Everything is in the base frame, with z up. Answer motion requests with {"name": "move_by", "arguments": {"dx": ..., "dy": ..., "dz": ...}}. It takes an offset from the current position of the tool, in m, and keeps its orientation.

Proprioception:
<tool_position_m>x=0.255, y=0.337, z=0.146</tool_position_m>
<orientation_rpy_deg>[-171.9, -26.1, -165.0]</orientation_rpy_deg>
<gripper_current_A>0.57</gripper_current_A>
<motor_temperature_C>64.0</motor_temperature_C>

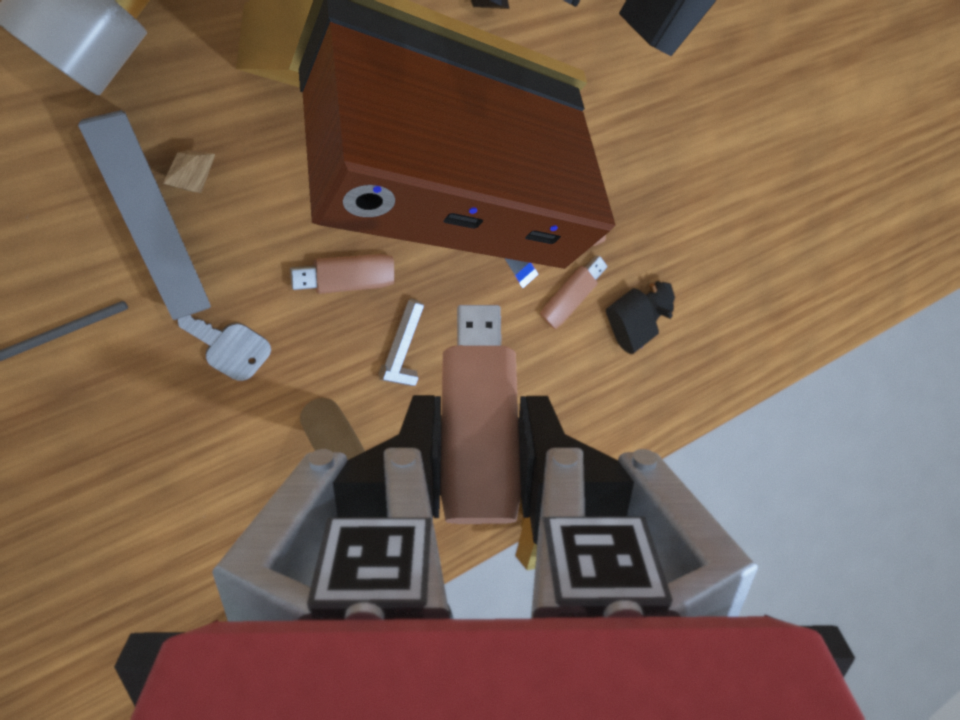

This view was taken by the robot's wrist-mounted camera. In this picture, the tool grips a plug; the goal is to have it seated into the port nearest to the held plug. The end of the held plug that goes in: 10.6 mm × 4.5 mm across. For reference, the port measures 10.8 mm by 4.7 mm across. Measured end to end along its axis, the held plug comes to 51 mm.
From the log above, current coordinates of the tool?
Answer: x=0.255, y=0.337, z=0.146
